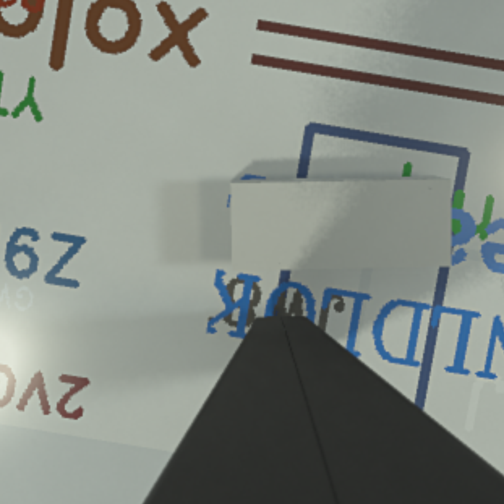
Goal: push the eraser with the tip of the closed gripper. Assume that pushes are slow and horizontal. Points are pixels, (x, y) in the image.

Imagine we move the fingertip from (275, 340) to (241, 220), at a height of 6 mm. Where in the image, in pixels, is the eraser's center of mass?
(337, 221)

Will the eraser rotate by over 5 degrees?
Yes
